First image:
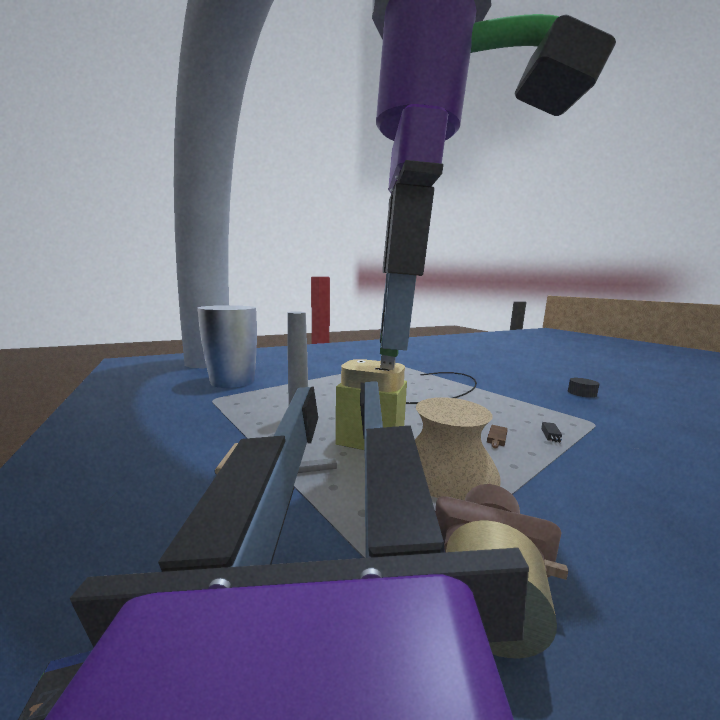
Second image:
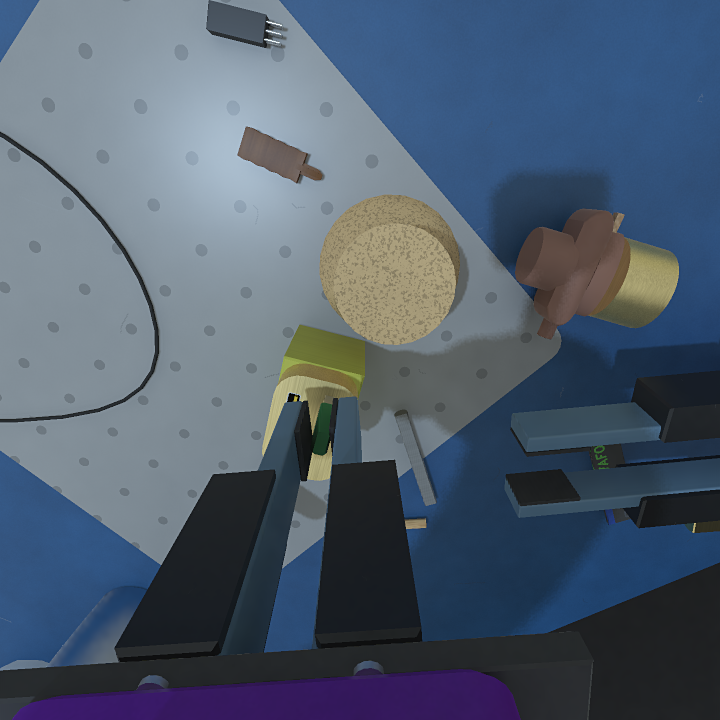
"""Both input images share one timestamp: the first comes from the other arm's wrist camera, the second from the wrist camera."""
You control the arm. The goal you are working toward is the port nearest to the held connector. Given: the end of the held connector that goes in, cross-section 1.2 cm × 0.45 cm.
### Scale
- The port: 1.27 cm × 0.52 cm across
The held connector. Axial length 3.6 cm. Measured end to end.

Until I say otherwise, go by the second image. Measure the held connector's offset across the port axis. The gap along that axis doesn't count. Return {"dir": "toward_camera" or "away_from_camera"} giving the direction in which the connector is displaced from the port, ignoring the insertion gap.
{"dir": "toward_camera"}
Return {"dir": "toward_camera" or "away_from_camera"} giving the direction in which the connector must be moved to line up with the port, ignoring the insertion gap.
{"dir": "away_from_camera"}
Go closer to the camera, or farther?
Farther.
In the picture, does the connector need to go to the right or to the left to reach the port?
It needs to go to the right.
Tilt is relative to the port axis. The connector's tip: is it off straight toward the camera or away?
Away, by 4°.
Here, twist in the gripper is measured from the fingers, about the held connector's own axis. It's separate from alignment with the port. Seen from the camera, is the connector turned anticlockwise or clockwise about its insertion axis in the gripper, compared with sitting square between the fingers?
Clockwise
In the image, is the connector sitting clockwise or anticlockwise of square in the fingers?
clockwise
